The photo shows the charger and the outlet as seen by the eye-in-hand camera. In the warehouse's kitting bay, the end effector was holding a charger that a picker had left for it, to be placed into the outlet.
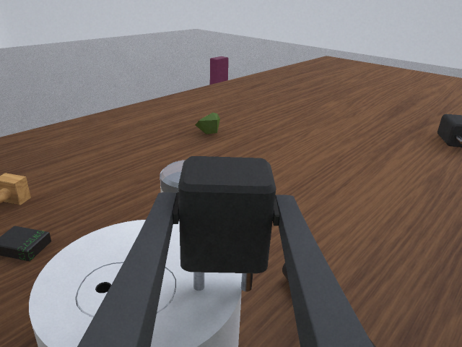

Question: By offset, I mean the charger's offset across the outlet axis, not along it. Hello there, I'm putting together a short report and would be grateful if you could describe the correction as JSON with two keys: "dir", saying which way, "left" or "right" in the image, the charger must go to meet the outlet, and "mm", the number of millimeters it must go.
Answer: {"dir": "left", "mm": 37.7}
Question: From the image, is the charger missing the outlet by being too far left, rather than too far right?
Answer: No
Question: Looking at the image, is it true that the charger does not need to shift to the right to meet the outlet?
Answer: Yes
